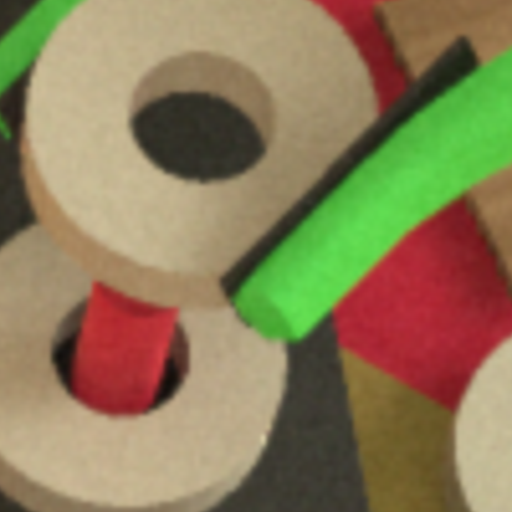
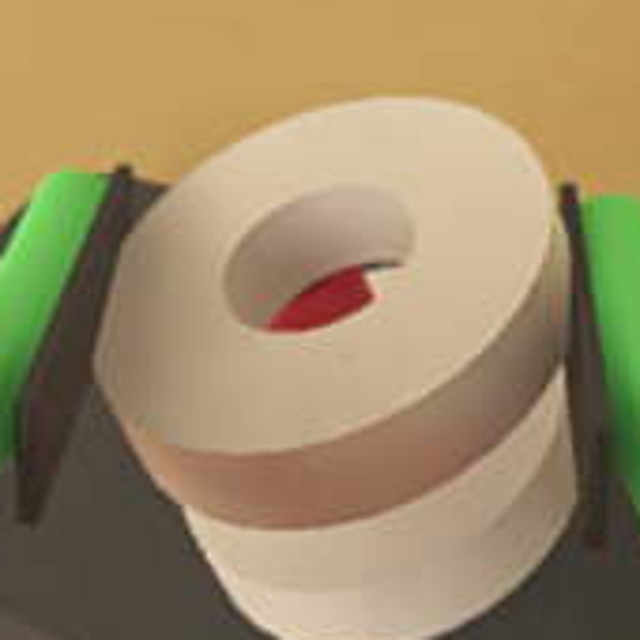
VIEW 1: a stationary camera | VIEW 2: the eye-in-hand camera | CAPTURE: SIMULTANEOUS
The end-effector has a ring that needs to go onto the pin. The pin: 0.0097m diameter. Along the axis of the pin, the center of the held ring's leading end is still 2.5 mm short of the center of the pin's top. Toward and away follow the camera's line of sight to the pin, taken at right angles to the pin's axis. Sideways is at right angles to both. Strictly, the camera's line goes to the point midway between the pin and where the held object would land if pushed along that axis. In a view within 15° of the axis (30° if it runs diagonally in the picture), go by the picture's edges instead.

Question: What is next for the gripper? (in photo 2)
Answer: Shift the ring 1.4 cm further from the camera. Then slide it straight on.
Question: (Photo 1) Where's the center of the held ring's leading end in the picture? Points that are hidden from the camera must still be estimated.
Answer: x=193, y=155
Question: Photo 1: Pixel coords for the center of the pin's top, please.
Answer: x=141, y=276
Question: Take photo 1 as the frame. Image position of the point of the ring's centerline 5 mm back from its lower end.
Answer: x=198, y=132
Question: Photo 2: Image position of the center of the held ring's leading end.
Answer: x=352, y=333
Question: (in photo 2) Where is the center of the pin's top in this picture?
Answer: x=296, y=260
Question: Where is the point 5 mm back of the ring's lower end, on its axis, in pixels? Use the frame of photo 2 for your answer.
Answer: x=332, y=288
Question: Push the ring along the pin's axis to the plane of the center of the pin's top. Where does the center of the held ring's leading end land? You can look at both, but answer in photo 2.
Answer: x=362, y=355
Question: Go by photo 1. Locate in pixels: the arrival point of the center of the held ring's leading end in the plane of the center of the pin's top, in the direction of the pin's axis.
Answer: x=190, y=165
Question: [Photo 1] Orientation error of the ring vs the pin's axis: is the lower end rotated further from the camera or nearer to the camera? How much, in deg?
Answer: 0.1 deg nearer
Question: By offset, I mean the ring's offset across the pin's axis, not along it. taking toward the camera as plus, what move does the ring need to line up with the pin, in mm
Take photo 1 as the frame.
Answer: +14 mm
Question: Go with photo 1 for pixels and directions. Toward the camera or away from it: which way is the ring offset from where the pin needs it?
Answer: Away
